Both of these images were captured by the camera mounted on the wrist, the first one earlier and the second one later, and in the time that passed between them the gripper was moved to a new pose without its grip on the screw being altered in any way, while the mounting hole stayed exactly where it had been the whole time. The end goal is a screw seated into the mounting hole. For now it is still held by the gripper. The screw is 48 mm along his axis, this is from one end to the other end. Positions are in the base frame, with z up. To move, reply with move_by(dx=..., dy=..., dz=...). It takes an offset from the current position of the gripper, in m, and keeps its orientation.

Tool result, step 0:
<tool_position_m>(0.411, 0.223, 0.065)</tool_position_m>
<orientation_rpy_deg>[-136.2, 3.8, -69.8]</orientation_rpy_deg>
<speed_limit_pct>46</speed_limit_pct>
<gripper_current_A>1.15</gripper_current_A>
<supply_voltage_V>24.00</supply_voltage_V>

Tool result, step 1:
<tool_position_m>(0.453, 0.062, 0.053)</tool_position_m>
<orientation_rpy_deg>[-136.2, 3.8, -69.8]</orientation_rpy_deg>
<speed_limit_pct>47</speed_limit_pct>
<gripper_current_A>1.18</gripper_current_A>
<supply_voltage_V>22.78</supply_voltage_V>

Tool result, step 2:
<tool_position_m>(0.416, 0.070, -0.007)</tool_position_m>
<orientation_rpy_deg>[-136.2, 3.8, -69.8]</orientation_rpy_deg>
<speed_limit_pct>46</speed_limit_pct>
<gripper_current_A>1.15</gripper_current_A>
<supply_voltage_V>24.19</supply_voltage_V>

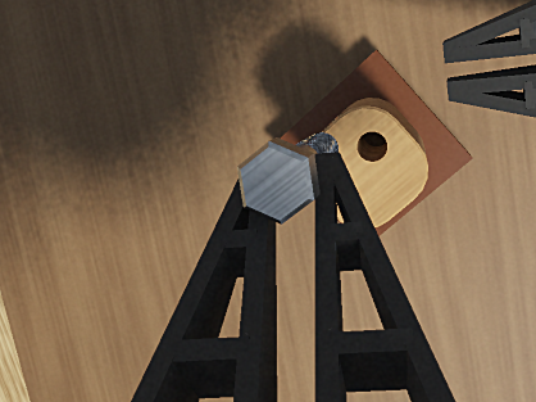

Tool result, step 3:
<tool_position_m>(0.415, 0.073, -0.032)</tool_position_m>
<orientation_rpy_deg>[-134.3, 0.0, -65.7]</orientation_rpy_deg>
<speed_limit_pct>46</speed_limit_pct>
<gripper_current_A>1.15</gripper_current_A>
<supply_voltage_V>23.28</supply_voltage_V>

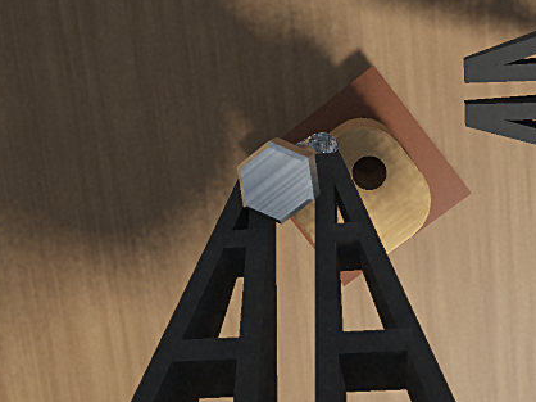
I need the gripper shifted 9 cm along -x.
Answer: move_by(dx=-0.090, dy=0.000, dz=0.000)
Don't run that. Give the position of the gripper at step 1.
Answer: (0.453, 0.062, 0.053)
